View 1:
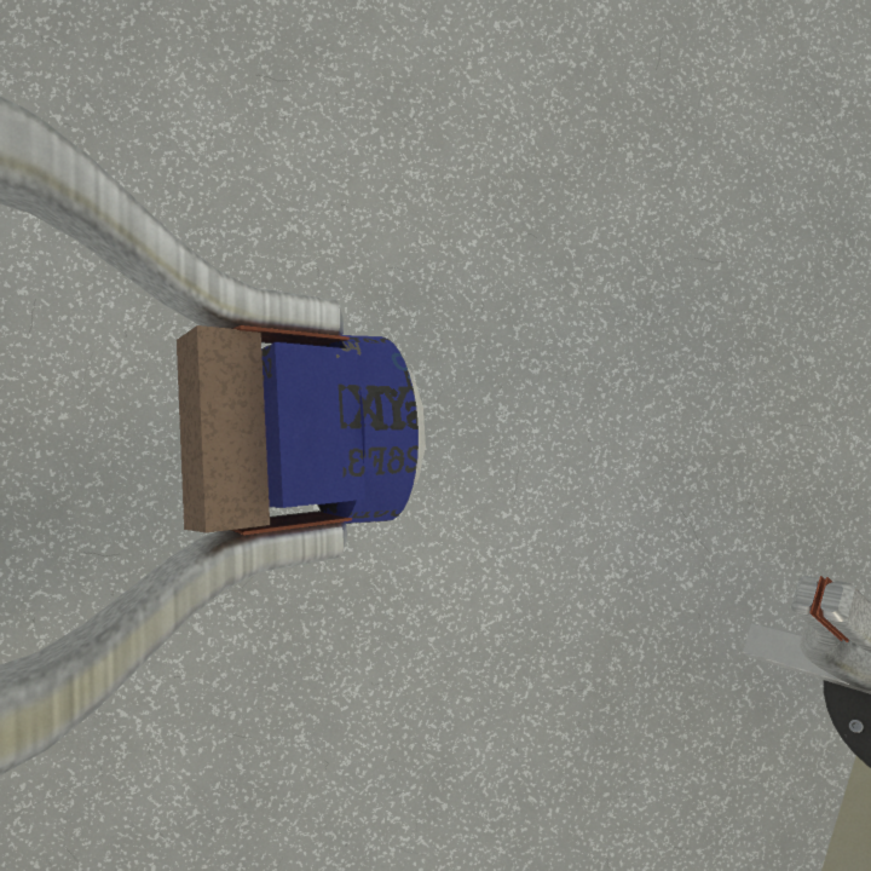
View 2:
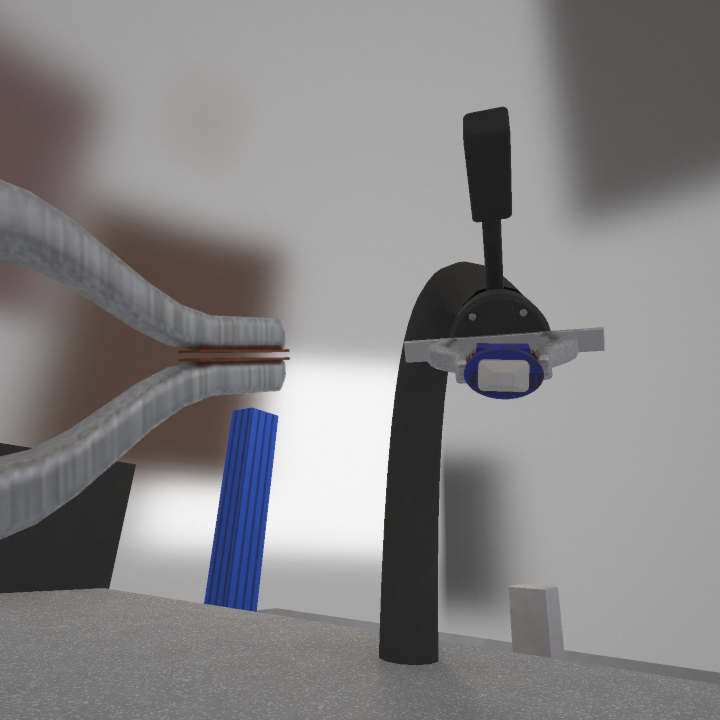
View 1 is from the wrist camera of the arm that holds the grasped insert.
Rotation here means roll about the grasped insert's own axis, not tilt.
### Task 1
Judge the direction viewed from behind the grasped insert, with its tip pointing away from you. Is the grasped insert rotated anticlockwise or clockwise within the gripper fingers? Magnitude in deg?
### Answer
anticlockwise, 5°
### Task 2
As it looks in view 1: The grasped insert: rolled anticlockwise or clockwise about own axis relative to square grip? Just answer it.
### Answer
anticlockwise
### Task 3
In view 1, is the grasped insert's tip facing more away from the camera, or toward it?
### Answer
away
